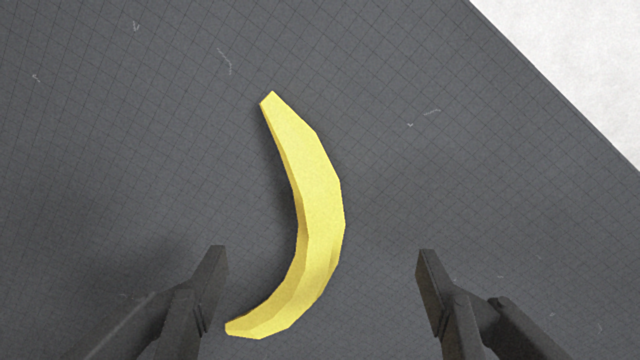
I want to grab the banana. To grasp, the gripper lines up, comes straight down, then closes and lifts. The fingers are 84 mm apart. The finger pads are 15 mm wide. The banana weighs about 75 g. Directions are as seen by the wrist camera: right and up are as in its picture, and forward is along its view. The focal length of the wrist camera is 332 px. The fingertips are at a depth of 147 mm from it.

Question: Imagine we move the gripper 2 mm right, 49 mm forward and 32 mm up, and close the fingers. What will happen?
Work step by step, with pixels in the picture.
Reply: Open fingertips: (253, 185) and (395, 187)
Their height above the table: 4 mm
Way in: clear.
The fingers overlap it by 20 mm from their tips.
Width at the pads: 28 mm
Once gripped, the pads press on it about 5° from head-on.
Weight: about 75 g
Center of mass: (298, 254), 49 mm horizontally from the middle of where it's gripped
The pads can hold that.
Answer: It's held firmly, and lifts cleanly.
